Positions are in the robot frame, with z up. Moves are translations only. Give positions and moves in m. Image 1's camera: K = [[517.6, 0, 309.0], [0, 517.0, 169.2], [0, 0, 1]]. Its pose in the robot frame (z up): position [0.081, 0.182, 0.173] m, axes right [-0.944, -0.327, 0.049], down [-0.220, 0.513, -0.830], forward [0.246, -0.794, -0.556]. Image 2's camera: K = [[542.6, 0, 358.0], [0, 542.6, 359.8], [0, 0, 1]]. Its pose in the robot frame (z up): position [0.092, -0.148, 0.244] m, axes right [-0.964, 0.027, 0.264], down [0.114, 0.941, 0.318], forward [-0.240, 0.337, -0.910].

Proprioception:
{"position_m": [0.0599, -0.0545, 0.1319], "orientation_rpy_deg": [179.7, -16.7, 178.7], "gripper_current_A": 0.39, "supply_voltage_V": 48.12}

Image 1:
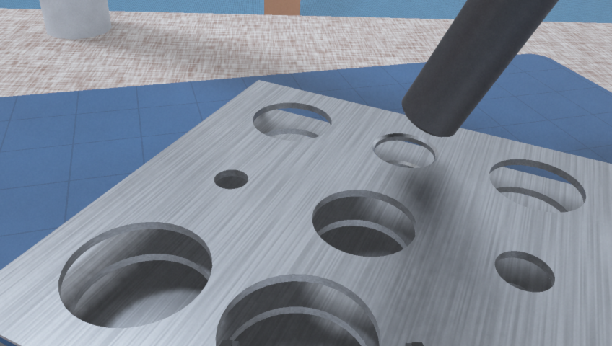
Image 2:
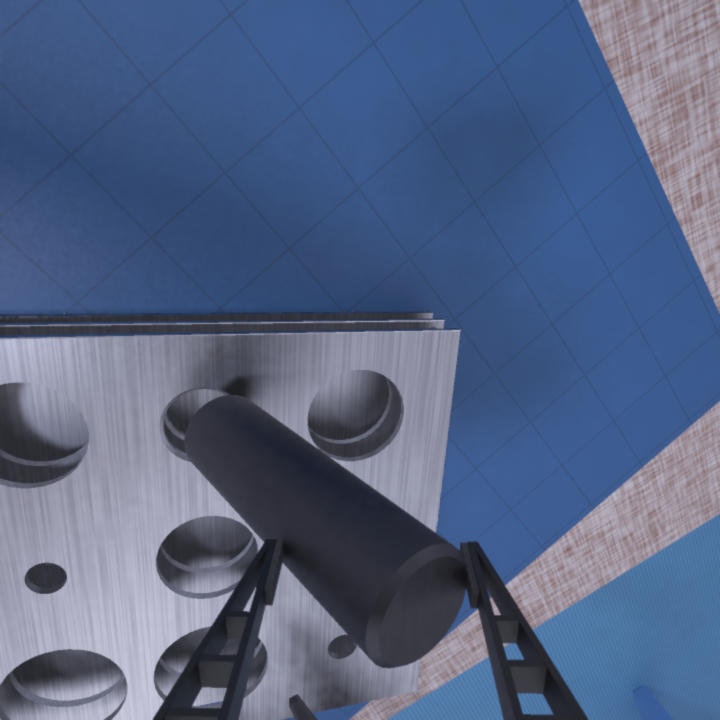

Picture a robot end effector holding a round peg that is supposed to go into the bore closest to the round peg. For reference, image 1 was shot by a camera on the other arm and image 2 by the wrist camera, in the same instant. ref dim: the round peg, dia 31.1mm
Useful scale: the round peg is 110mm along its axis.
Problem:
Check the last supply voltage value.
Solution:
48.12 V
